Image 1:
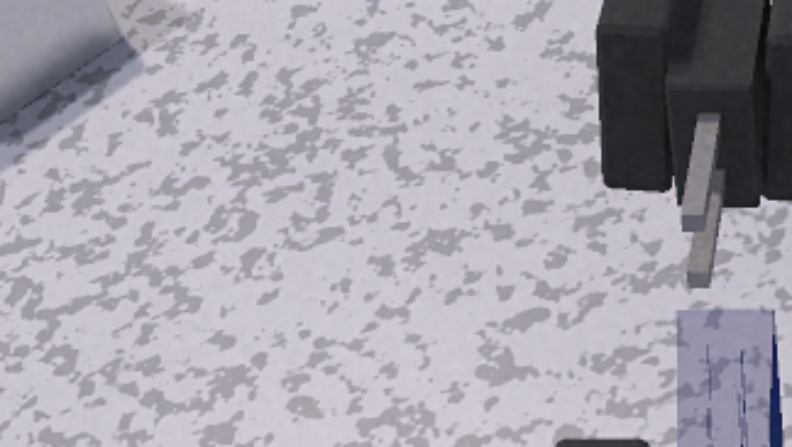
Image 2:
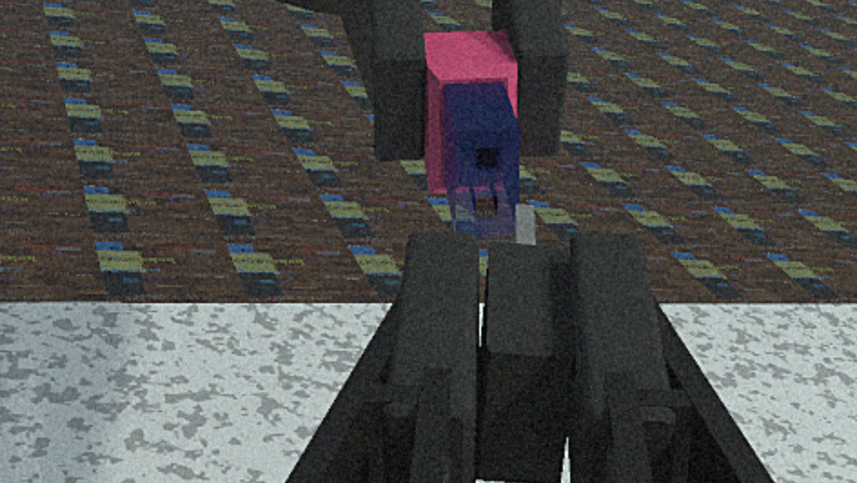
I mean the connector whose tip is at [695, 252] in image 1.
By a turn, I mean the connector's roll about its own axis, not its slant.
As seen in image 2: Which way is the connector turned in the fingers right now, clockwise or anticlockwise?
clockwise
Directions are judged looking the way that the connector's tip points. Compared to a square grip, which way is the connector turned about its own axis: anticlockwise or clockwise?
clockwise
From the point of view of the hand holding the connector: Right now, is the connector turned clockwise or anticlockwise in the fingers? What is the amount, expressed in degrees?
clockwise, 4°
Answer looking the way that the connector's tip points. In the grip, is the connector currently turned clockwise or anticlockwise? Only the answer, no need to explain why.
clockwise
